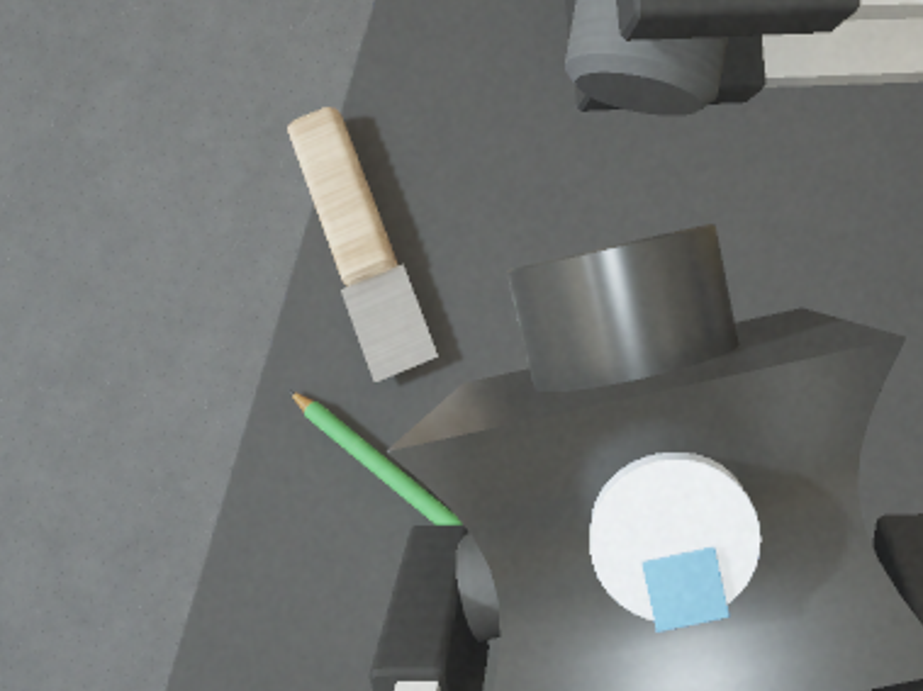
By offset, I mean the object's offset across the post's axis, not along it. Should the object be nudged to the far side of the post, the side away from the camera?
Yes
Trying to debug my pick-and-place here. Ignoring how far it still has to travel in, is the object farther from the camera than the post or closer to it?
Closer
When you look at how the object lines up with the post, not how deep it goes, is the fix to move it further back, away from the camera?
Yes
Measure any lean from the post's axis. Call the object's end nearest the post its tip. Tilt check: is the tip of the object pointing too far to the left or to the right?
left
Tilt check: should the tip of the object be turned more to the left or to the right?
right
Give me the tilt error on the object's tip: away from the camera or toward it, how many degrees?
Toward the camera, 6°
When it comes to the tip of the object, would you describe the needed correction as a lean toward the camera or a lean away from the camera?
Away
